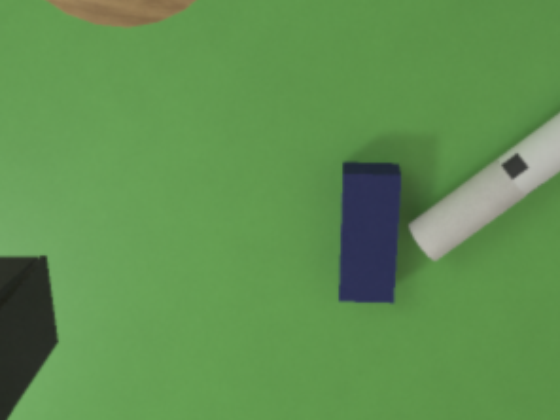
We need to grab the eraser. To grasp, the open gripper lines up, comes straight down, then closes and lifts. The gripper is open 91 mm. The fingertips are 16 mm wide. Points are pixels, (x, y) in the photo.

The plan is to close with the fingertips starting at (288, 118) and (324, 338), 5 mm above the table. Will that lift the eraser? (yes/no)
no
